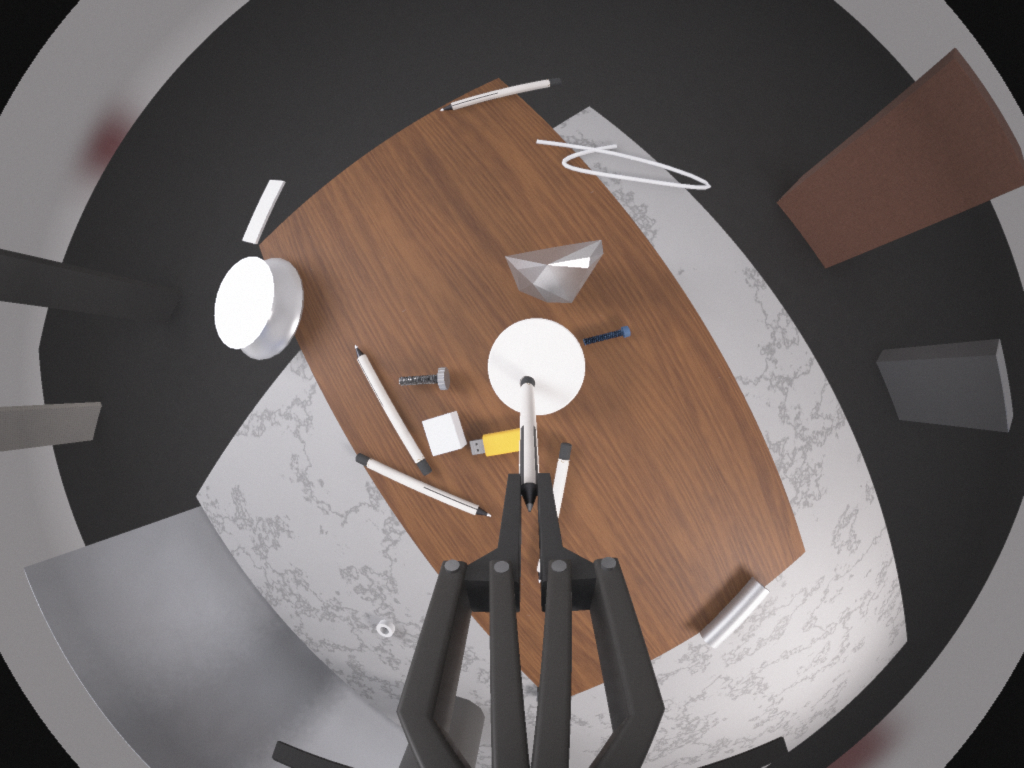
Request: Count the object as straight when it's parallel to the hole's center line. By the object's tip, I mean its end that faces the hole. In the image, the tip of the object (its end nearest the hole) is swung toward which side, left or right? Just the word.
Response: left
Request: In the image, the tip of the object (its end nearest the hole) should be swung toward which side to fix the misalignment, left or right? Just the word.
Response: right
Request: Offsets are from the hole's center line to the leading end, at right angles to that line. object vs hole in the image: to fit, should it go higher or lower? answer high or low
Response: low
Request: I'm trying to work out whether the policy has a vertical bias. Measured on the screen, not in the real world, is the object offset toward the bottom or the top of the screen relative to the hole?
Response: Top
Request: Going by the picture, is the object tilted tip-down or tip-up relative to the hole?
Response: tip-up
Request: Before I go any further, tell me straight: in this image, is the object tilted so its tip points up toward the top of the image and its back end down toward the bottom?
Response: Yes
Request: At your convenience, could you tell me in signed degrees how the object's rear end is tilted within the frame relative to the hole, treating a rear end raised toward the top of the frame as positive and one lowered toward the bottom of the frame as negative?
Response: -22.6°
